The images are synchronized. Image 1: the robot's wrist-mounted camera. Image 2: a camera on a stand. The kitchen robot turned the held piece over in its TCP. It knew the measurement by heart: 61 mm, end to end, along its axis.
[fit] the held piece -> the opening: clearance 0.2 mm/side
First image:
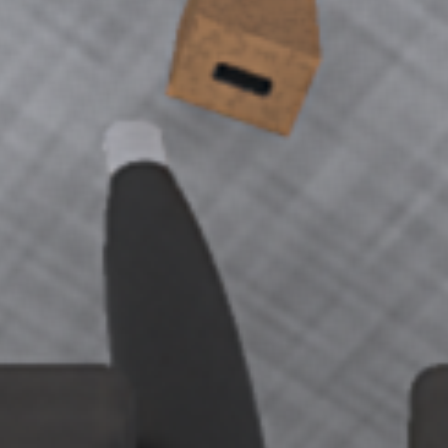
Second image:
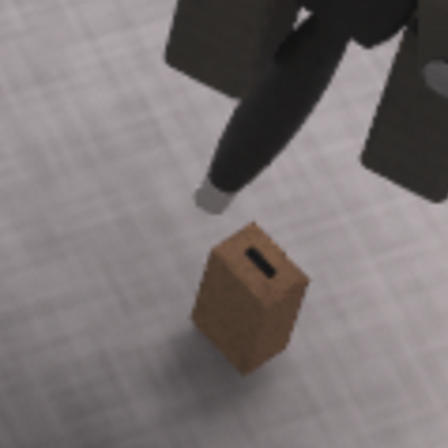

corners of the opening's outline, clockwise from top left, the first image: [218, 62], [273, 82], [267, 97], [212, 77]
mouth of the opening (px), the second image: [260, 262]
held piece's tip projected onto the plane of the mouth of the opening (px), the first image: [137, 92]
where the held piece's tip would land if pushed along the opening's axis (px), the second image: [196, 236]
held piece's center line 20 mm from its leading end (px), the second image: [259, 129]
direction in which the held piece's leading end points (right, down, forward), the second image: [-0.19, 0.42, 0.89]
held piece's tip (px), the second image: [204, 209]
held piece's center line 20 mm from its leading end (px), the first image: [164, 293]
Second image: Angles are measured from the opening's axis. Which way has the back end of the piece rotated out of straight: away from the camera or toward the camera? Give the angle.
Toward the camera, 6°
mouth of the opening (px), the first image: [243, 79]
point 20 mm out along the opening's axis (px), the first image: [236, 212]
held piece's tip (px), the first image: [130, 124]
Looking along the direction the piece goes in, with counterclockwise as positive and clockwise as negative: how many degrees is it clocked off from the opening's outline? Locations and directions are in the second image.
21°
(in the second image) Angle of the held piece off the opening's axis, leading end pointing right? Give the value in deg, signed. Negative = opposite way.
-9
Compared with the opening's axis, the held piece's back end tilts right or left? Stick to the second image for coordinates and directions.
right
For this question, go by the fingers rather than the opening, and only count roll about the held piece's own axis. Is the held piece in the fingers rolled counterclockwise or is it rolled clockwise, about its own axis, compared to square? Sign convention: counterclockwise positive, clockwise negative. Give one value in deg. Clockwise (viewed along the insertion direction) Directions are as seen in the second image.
0
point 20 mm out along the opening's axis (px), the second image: [294, 158]
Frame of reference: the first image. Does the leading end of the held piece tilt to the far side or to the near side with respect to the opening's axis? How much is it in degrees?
2 degrees to the near side
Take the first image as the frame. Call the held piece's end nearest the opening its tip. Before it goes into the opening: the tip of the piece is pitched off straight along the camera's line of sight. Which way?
Toward the lens
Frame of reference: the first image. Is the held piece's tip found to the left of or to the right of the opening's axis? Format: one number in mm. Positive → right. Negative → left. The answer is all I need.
-7
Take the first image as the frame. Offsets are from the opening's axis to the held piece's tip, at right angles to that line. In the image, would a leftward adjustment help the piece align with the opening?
No
